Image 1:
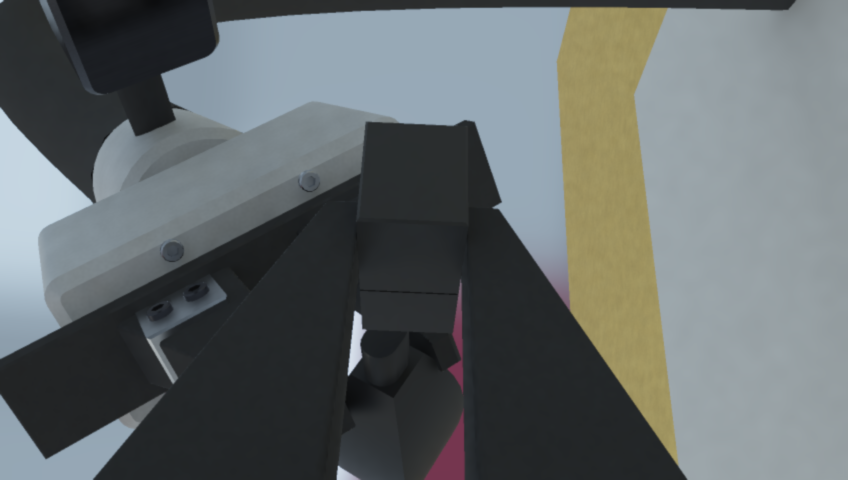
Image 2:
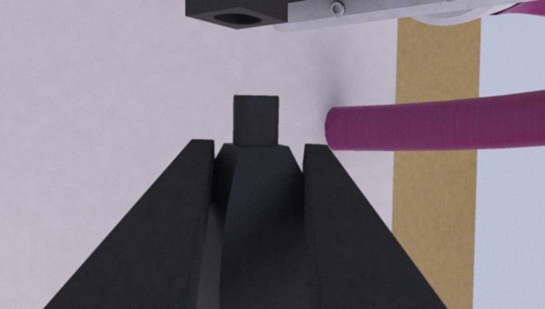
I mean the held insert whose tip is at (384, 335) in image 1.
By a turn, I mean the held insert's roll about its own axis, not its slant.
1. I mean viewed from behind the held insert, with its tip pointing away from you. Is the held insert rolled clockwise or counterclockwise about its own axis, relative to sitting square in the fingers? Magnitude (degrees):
25° clockwise
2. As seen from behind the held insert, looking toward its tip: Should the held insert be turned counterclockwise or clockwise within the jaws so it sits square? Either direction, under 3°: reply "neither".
Counterclockwise
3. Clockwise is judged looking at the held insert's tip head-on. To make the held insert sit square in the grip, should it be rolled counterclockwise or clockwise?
Clockwise
